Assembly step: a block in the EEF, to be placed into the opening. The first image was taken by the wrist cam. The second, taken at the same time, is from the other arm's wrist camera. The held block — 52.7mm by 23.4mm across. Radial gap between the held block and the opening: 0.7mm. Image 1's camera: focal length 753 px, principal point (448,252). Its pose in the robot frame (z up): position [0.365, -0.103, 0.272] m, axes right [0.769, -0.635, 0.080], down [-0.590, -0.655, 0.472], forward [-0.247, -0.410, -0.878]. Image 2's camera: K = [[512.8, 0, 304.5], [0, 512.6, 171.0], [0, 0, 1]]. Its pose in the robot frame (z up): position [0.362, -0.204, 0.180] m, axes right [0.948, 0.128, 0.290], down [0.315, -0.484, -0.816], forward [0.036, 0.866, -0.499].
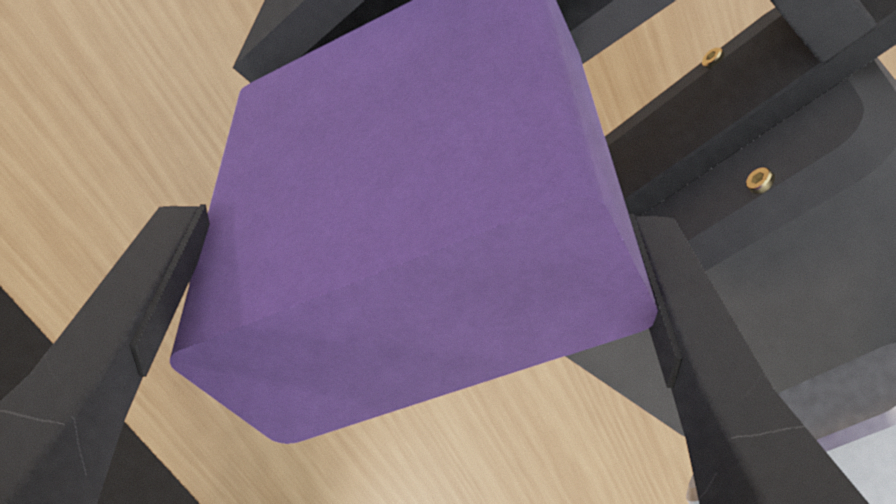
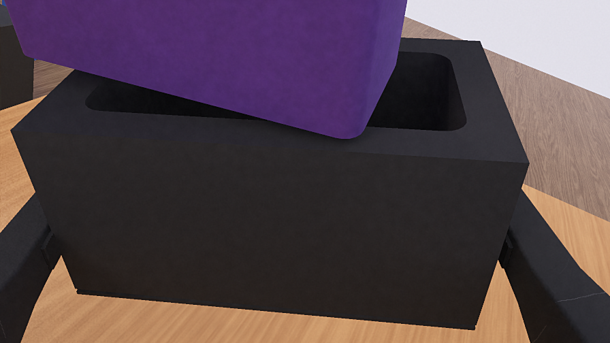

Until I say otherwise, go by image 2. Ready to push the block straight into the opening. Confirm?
No. Tilt the block's rear end 5° away from the viewer, pivoting on its leading end. Roll it 14° anticlockwise, as seen from its rear end. Move the block 10.1 mm to the right and 1.6 mm toward the viewer. Then push it straight in.

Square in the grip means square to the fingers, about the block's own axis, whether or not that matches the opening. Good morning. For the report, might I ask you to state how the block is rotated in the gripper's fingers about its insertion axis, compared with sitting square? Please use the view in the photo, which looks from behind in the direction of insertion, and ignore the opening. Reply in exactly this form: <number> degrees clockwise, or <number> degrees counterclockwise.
28 degrees counterclockwise

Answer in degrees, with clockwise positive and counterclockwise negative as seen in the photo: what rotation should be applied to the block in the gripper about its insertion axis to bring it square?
+28°

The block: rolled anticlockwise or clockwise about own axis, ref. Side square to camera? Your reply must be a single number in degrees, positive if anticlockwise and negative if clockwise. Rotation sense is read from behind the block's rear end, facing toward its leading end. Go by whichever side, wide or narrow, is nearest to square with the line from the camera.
-31
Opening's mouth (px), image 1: (452,28)
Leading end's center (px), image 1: (407,79)
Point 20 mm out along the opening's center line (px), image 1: (447,98)
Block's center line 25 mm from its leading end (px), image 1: (408,180)
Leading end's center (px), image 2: (212,55)
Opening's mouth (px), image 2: (280,78)
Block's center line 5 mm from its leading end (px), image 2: (209,24)
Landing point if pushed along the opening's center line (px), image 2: (214,77)
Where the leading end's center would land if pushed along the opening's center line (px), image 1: (409,67)

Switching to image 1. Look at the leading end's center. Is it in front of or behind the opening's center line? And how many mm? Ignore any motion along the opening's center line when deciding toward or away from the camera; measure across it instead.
8.1 mm behind

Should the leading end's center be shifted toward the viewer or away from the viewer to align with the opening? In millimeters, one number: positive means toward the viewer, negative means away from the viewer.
8.1
